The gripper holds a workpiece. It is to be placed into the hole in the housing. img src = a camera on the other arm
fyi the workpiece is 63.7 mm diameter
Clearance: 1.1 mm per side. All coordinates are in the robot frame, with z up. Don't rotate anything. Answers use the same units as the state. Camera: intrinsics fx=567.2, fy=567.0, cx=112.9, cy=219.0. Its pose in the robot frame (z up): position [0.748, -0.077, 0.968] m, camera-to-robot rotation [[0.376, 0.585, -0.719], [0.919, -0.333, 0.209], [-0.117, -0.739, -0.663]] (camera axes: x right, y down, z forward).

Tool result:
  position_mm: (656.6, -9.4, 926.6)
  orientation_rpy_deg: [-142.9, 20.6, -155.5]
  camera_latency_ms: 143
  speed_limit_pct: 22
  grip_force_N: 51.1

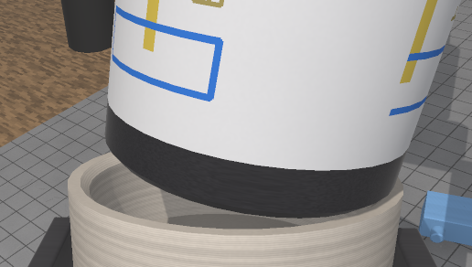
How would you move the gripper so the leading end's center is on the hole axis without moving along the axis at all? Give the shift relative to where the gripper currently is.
(-4.4, -1.5, -1.1)
